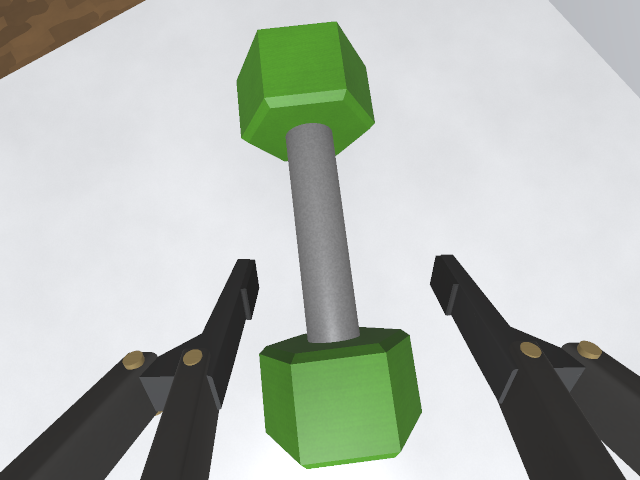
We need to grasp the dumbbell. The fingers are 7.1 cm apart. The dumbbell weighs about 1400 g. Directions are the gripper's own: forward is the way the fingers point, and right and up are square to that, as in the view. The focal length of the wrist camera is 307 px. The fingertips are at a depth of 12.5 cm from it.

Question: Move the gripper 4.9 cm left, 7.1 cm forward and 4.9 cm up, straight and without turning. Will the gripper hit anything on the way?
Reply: Yes.

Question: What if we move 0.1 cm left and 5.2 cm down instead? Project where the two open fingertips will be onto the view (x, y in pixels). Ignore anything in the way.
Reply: (267, 359) and (412, 355)

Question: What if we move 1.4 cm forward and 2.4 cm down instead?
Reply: (268, 296) and (414, 293)
